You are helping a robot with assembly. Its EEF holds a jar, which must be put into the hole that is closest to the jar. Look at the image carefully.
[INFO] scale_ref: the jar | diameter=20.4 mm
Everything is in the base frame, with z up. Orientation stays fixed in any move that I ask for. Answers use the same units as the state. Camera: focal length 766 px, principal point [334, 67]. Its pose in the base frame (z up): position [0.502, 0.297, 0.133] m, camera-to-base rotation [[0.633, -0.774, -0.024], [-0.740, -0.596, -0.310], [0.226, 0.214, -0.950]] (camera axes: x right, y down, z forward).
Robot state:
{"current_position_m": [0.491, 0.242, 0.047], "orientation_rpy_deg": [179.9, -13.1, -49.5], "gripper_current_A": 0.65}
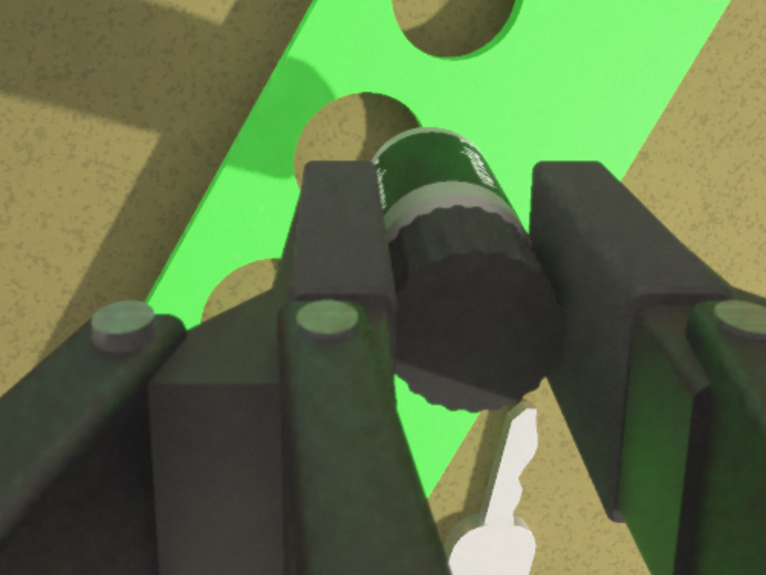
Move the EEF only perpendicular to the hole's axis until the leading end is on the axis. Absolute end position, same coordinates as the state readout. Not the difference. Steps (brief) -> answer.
Now at [0.491, 0.242, 0.047]
Move by [-0.005, 0.006, 0.000]
x: 0.491 - 0.005 = 0.486
y: 0.242 + 0.006 = 0.248
z: 0.047 + 0.000 = 0.047
Answer: [0.486, 0.248, 0.047]

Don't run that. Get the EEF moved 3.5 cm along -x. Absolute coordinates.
[0.456, 0.242, 0.047]
